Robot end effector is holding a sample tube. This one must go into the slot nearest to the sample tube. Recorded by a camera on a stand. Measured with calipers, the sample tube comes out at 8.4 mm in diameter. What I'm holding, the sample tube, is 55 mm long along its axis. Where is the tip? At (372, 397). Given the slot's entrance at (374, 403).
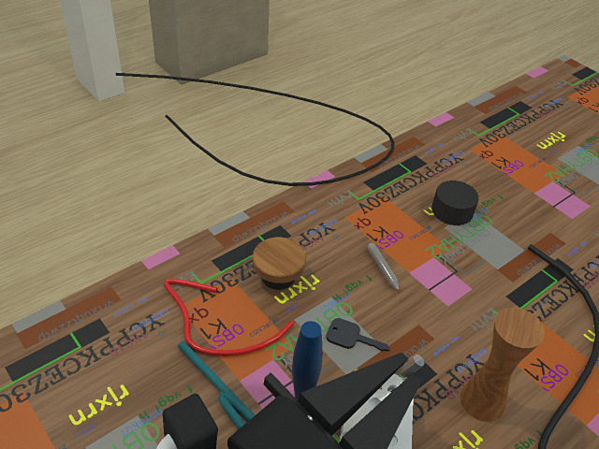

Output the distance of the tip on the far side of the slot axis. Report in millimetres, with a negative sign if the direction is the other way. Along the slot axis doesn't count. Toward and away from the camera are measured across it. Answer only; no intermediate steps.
1.1

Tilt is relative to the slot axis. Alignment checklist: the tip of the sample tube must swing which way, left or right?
right
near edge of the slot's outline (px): (373, 408)
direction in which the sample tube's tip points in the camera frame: [-0.48, 0.61, 0.63]
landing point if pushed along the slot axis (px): (371, 400)
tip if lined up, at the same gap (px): (375, 399)
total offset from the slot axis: 2.7 mm
